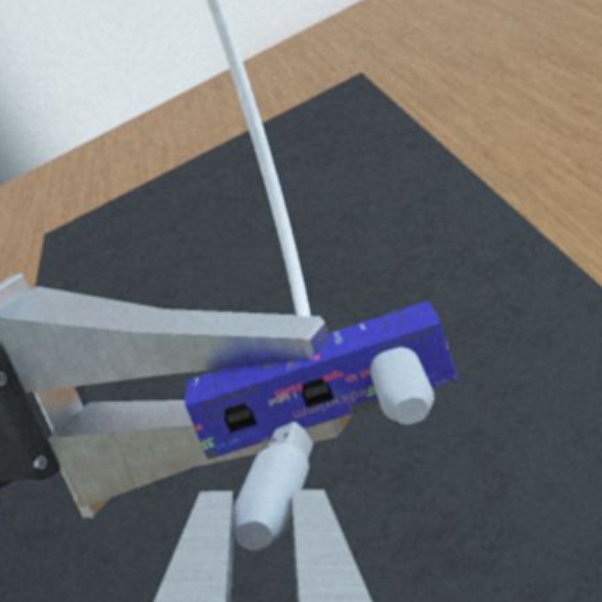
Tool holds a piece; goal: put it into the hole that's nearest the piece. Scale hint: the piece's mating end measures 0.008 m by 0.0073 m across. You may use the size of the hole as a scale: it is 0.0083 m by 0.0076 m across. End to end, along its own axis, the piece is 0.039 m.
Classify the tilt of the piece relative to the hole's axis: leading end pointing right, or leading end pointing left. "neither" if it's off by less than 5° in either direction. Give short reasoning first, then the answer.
Leading end at (292, 436)
30 mm back along its center line: (263, 510)
If it were straight, that would be at (297, 503)
The difference has a component of 35.0 px left
At about 4.54 px/mm, that's 35.0 / 4.54 = 7.7 mm
Its tail end leans asin(7.7 / 30) = 15° that way, so its leading end points right
Answer: Right
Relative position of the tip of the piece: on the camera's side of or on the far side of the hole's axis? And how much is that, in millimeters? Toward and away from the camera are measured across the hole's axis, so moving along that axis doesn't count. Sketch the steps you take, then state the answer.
Leading end at (292, 436), hole at (316, 392)
Gap along the axis ≈ 22.0 mm
Pushed straight in, it lands at (289, 398)
Its miss has a component of 3.1 px away from the camera
Scale that way ≈ 3.28 px/mm
Offset = 3.1 / 3.28 = 0.9 mm
Answer: Far side, 0.9 mm
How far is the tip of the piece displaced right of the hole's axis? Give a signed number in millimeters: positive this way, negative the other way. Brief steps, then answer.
Leading end at (292, 436), hole at (316, 392)
Gap along the axis ≈ 22.0 mm
Pushed straight in, it lands at (289, 398)
Its miss has a component of 27.0 px left
Scale that way ≈ 3.59 px/mm
Offset = 27.0 / 3.59 = 7.5 mm
Answer: -7.5
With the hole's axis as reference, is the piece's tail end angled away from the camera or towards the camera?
Away
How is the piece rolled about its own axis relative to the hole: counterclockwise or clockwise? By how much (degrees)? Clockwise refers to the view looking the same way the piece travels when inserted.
Counterclockwise, 12°
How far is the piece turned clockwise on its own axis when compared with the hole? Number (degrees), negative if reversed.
-12
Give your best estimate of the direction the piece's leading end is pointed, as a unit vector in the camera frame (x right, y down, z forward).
[0.23, -0.34, 0.91]
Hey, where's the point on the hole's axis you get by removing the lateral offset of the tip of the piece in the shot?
(321, 430)
